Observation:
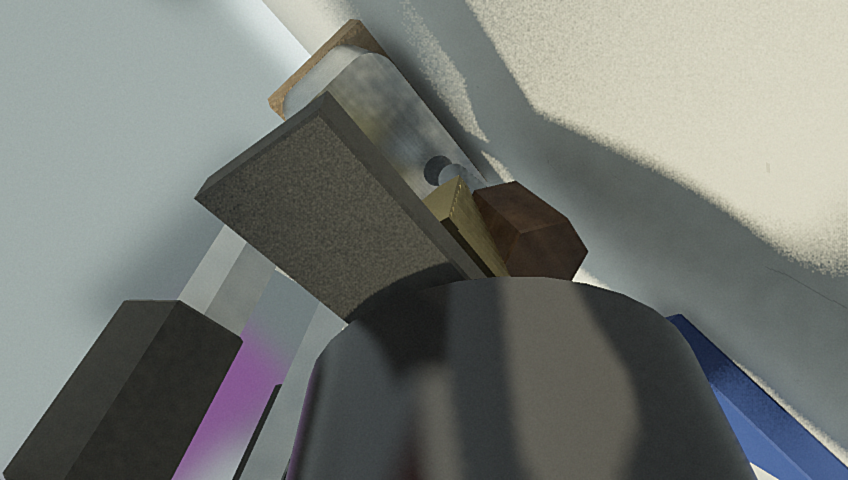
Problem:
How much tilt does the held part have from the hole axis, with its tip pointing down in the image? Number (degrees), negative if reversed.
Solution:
-0.6
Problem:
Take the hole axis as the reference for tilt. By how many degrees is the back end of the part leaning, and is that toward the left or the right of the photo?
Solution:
2.6°, toward the left.
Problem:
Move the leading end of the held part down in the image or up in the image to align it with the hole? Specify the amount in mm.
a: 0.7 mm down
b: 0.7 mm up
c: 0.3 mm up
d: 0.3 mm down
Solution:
a
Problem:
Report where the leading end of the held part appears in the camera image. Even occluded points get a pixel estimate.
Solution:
(451, 177)
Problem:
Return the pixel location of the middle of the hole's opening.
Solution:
(438, 170)
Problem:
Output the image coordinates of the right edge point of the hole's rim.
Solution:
(453, 169)
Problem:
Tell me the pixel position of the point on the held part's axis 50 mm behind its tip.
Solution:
(525, 247)
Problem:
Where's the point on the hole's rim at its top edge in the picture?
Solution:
(438, 155)
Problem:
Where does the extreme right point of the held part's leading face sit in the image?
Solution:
(462, 176)
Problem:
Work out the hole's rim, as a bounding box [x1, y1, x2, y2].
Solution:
[423, 155, 453, 186]
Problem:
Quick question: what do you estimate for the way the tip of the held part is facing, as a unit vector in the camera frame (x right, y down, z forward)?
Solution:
[-0.30, -0.43, 0.85]
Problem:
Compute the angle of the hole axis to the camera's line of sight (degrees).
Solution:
27.9°
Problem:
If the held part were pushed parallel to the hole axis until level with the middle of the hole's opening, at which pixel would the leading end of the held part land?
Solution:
(441, 168)
